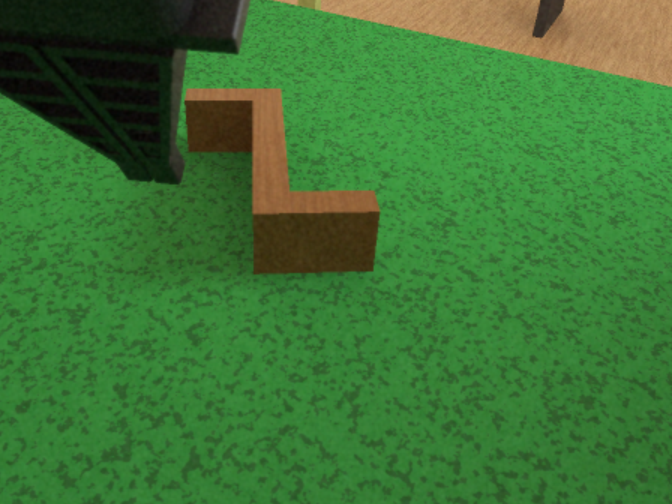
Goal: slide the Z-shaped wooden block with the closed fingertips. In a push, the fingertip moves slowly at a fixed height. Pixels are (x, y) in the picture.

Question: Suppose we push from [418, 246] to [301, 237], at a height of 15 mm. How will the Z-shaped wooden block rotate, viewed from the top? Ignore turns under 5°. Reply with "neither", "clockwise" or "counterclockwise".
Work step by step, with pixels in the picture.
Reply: In the picture, it goes mostly left.
The center of mass is at [269, 168].
The push's line passes below the center of mass.
Pushing left, below the center of mass, turns it clockwise.
Answer: clockwise
